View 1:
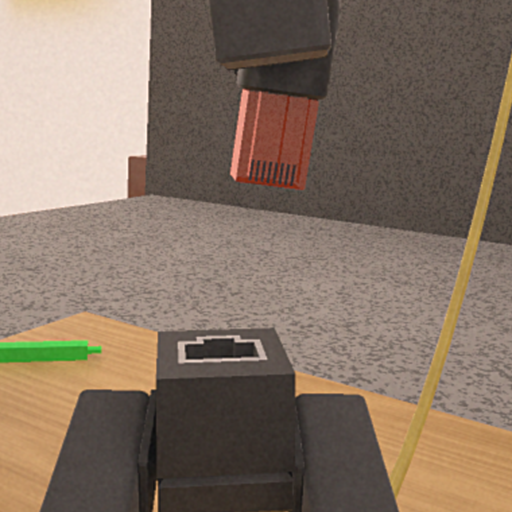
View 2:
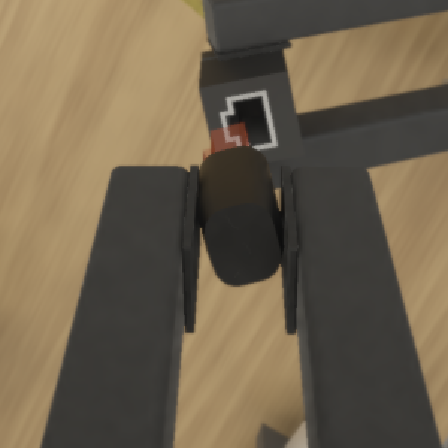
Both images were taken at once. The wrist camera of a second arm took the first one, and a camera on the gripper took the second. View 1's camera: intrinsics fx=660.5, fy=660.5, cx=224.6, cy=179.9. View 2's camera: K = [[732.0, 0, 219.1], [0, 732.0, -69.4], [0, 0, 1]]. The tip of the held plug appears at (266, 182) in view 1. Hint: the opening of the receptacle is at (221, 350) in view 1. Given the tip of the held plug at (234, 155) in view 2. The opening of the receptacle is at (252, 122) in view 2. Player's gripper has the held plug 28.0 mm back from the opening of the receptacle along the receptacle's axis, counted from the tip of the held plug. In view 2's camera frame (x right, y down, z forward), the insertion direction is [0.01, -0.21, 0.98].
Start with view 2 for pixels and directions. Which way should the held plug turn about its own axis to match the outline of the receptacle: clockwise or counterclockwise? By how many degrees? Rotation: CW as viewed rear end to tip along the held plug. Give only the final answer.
2° clockwise
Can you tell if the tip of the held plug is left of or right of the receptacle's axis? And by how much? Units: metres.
0.0040 m left
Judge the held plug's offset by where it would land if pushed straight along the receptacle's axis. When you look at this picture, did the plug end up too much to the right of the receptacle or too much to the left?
left
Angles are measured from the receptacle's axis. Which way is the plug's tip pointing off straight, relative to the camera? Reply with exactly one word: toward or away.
away
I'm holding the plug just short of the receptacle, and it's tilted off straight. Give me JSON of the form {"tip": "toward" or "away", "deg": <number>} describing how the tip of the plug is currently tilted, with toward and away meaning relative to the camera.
{"tip": "away", "deg": 8}
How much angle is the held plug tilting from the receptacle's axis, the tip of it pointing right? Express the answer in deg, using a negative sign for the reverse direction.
-2
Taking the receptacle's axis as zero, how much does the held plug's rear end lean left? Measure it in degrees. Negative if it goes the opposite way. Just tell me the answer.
-2
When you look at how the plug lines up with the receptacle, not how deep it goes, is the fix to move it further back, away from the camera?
Yes
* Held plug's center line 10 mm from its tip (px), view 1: (275, 123)
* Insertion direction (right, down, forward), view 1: [0.00, 0.99, 0.12]
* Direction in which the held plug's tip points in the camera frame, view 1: [-0.14, 0.98, 0.16]
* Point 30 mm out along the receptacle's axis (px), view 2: (257, 195)
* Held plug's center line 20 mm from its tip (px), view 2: (238, 200)
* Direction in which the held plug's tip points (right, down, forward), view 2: [-0.01, -0.06, 1.00]
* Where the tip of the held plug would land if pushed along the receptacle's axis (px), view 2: (232, 92)
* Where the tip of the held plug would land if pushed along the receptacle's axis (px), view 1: (265, 343)
